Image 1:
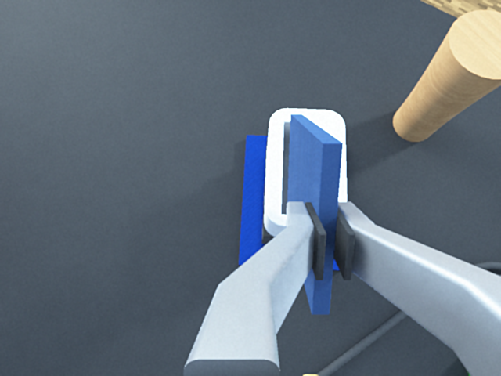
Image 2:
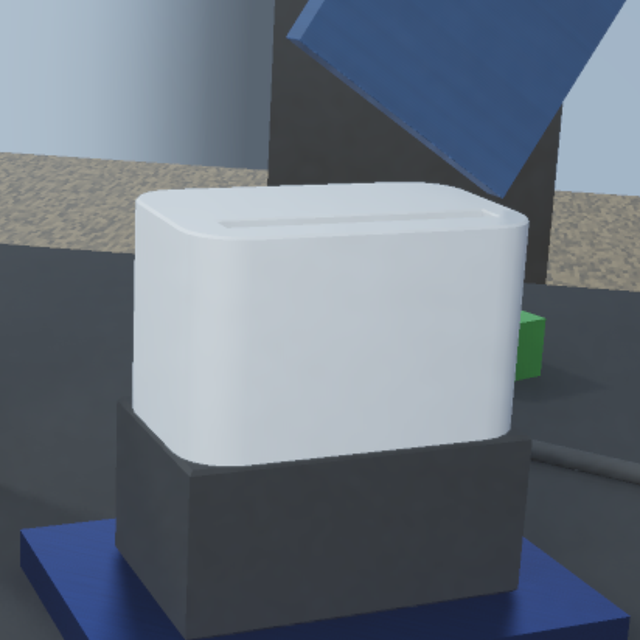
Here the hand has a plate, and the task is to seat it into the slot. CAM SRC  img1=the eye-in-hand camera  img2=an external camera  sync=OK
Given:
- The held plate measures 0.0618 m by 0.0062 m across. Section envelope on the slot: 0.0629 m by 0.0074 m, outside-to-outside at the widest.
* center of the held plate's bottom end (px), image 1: (293, 168)
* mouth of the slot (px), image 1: (288, 166)
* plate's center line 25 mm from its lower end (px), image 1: (299, 180)
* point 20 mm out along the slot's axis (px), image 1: (291, 154)
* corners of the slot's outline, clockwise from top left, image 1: (283, 121), (294, 121), (293, 215), (280, 214)
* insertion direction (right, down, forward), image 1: [0.01, 0.28, 0.96]
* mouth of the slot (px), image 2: (360, 217)
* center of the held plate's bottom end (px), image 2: (398, 121)
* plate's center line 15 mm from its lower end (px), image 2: (436, 61)
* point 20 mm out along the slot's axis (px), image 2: (366, 123)
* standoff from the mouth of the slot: 20.1 mm
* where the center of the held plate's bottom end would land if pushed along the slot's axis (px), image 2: (392, 214)
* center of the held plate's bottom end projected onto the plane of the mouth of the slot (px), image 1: (290, 178)

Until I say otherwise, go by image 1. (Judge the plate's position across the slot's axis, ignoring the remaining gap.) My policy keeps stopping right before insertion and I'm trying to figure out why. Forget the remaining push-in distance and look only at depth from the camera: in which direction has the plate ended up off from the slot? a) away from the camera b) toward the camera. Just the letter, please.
b

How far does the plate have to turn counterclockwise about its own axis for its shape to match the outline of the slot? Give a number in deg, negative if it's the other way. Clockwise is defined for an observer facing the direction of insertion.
-3

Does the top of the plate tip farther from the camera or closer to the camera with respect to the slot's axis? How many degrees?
32 degrees closer

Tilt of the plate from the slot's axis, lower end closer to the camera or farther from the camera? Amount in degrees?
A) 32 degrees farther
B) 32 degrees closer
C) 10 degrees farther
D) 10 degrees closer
A

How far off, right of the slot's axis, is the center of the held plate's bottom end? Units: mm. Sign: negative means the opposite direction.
+3.7

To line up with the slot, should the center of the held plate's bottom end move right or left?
left

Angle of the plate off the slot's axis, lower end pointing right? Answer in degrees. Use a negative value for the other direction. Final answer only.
-10

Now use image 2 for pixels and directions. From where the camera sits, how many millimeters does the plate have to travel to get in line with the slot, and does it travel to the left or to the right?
6.7 mm, to the left

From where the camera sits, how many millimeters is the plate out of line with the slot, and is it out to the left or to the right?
6.7 mm, to the right
